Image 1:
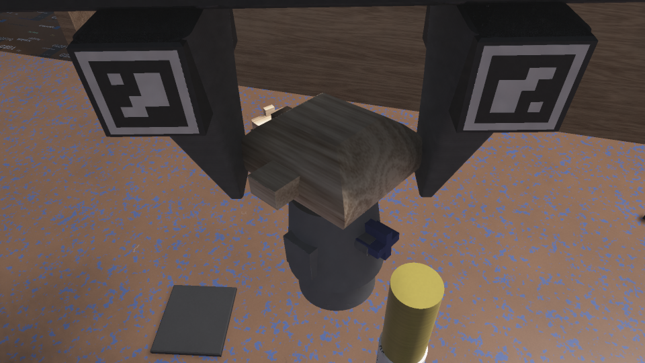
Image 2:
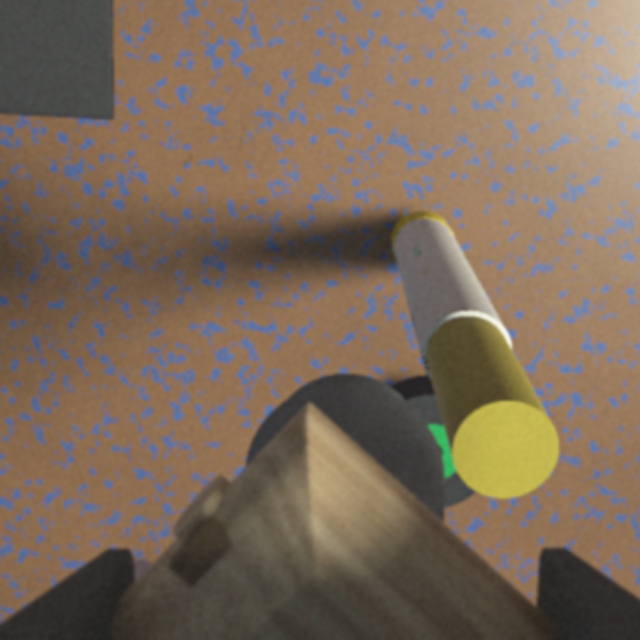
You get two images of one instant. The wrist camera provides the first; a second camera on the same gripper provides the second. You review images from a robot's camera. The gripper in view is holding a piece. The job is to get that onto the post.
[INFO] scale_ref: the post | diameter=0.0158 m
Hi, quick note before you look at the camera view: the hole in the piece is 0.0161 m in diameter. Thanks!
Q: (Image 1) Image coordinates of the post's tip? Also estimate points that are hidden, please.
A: (417, 284)
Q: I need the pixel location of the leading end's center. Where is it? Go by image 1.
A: (336, 279)
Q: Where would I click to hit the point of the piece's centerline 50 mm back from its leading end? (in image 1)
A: (329, 135)
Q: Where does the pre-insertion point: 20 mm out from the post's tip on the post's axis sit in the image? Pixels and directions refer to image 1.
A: (426, 242)
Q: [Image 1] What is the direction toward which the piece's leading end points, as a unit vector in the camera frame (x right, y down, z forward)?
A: [0.05, 0.79, 0.61]
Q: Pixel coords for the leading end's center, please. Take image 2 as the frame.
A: (346, 447)
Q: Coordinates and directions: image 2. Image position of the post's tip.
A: (505, 450)
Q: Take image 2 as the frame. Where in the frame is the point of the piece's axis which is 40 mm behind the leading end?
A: (338, 603)
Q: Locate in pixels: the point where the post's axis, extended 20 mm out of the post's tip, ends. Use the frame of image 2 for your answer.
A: (536, 527)
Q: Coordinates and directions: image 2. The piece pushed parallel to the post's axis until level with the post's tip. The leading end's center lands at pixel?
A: (346, 442)
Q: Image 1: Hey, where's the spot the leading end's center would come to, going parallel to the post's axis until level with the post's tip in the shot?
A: (336, 281)
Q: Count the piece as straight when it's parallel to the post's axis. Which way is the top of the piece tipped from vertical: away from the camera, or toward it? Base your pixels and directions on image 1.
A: away
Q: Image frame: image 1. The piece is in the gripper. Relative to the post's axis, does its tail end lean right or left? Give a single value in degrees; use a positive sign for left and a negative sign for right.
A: +3
